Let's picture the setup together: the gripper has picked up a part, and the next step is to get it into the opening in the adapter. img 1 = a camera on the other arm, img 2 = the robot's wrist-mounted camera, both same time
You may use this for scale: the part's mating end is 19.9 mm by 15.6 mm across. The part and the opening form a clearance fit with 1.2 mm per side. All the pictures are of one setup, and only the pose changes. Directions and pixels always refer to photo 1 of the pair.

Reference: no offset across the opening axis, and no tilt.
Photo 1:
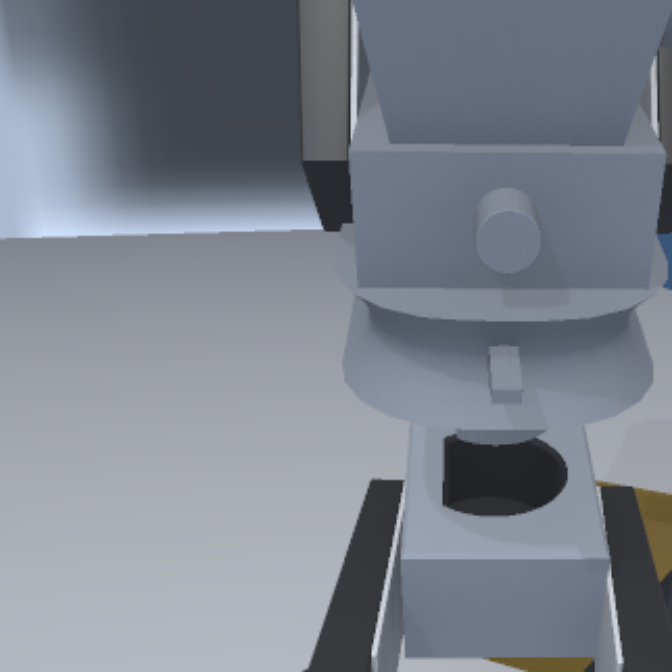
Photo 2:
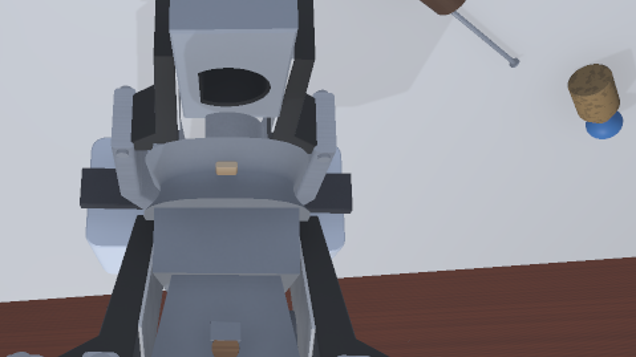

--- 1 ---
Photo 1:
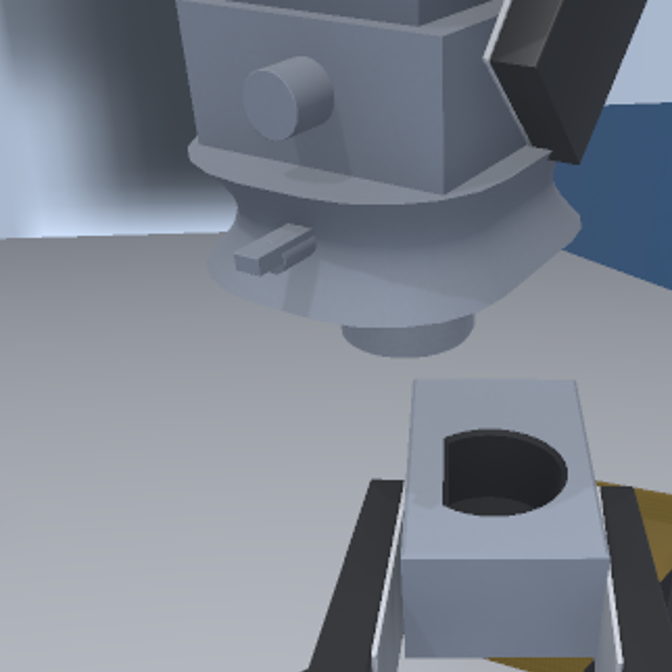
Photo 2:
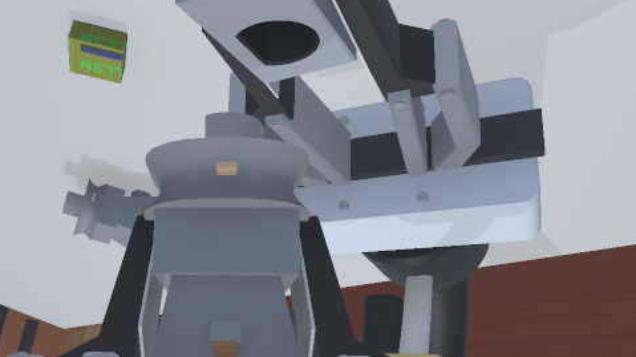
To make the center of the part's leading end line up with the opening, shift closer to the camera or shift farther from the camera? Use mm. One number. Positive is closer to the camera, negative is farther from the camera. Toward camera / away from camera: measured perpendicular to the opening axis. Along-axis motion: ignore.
4.3
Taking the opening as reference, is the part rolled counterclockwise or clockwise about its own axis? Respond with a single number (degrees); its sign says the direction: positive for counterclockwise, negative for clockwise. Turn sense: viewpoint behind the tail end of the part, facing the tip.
-29
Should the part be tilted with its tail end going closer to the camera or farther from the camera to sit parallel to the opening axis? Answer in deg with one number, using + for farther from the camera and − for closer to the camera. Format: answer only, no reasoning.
0

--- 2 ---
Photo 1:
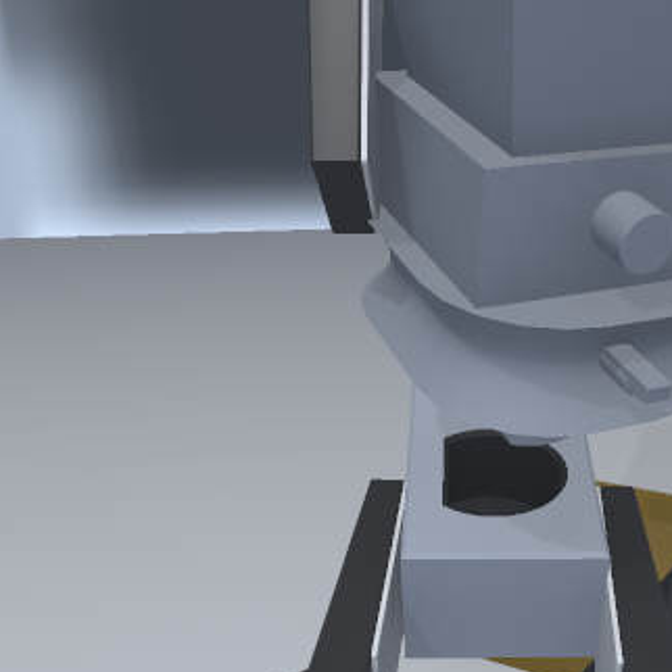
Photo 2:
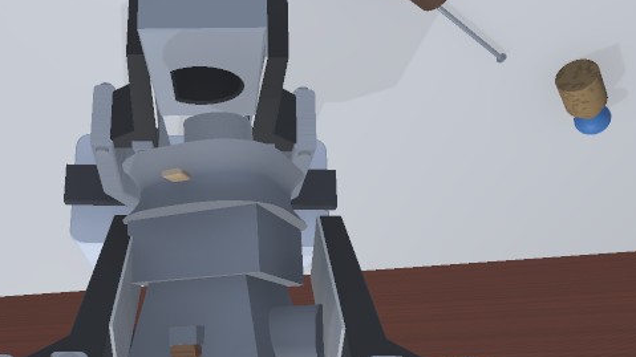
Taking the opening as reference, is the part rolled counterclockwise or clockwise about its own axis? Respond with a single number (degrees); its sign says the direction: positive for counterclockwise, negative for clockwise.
23
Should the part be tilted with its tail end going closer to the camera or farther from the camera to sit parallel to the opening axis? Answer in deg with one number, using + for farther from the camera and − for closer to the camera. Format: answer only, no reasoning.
1
